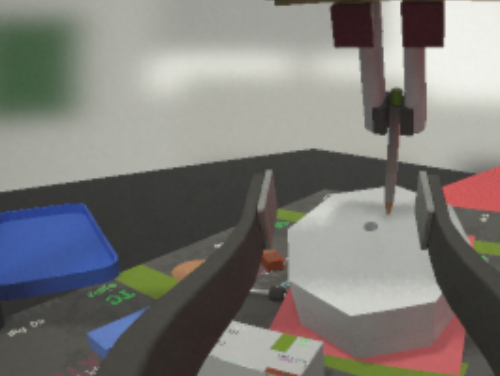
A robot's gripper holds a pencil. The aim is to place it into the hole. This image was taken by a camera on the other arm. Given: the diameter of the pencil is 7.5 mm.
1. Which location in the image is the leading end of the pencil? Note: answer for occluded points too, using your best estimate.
(387,218)

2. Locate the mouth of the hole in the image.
(370,226)

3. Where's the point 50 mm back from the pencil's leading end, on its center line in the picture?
(392,154)

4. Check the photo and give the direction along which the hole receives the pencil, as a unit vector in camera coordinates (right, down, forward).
[0.08, 0.86, 0.51]

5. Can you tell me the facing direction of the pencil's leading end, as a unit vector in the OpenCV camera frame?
[-0.02, 0.87, 0.48]

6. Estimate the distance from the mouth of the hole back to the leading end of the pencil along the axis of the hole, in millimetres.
3 mm

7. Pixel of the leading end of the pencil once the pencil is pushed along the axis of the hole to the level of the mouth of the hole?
(387,221)

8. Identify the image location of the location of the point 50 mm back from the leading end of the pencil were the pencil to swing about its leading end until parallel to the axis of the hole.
(384,155)

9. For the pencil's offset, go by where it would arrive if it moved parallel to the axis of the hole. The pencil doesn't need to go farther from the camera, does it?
No, it doesn't.

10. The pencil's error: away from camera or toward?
Away from the camera.

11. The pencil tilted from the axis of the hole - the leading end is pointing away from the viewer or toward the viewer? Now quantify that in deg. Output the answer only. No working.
Toward, 1.6 degrees

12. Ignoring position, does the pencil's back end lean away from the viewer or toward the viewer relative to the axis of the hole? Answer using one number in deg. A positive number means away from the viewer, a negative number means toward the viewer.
1.6

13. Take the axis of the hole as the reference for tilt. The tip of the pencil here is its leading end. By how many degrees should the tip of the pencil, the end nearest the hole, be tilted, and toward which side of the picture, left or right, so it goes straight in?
5.9° to the right

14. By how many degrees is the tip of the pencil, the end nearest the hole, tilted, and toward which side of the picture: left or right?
5.9° to the left
